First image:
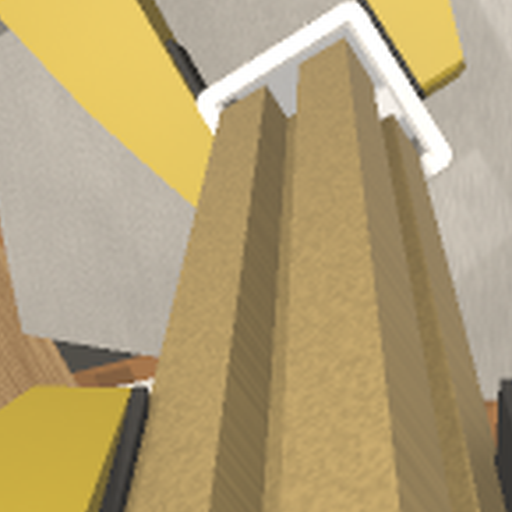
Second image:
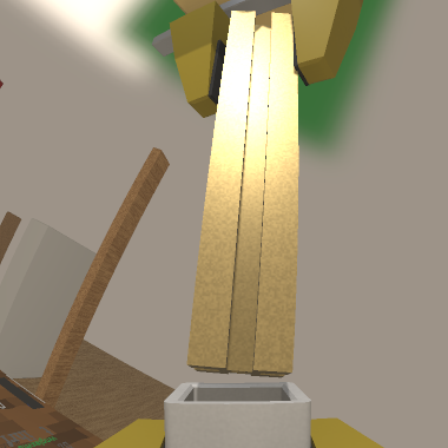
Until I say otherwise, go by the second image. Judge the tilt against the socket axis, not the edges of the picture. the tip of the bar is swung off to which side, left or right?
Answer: left

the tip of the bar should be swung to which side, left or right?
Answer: right

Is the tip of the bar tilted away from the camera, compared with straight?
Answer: No

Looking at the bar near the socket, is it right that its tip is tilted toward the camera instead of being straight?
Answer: Yes

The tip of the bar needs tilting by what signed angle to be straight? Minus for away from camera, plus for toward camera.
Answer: -10°
